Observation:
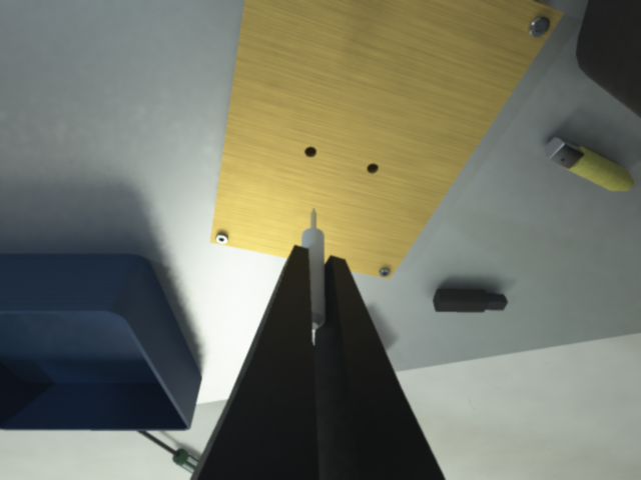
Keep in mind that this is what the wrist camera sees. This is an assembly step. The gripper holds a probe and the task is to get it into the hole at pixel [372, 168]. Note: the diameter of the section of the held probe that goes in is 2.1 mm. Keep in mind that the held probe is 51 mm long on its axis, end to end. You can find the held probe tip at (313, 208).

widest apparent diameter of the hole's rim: 12 px
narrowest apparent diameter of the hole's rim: 10 px
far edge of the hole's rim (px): (372, 173)
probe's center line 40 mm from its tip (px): (311, 294)
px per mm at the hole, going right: 2.4
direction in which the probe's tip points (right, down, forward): [0.00, -0.69, 0.72]
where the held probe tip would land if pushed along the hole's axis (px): (314, 169)
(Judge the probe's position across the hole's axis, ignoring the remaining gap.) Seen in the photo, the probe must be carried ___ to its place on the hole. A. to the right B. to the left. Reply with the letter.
A
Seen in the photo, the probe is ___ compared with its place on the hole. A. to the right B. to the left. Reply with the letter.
B
